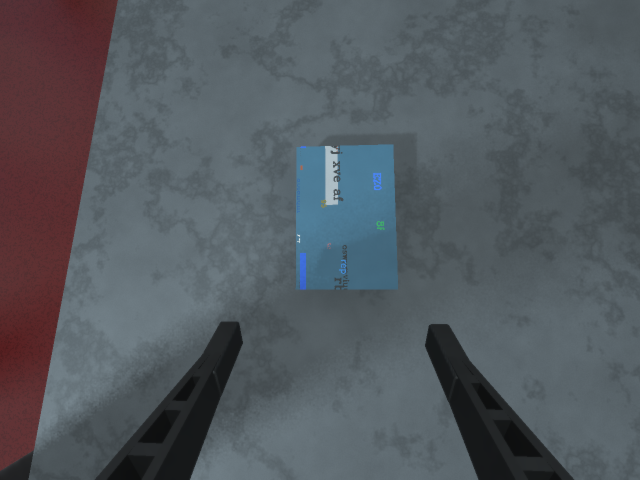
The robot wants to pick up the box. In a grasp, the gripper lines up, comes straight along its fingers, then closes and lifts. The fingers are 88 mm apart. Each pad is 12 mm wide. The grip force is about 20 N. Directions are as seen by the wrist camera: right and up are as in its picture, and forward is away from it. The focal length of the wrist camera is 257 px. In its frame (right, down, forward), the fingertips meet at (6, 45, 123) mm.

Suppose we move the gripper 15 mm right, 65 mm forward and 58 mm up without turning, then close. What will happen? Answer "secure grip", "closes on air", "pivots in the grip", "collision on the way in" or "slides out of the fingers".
secure grip

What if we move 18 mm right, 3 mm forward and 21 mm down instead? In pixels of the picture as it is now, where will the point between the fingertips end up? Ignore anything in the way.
(368, 374)

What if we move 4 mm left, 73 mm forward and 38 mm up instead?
(322, 248)

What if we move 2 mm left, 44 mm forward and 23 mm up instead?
(325, 273)

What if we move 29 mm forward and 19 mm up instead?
(330, 284)

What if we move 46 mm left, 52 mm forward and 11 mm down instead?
(260, 322)

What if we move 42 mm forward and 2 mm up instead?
(329, 307)

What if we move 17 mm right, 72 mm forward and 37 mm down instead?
(350, 348)

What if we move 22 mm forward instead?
(330, 319)
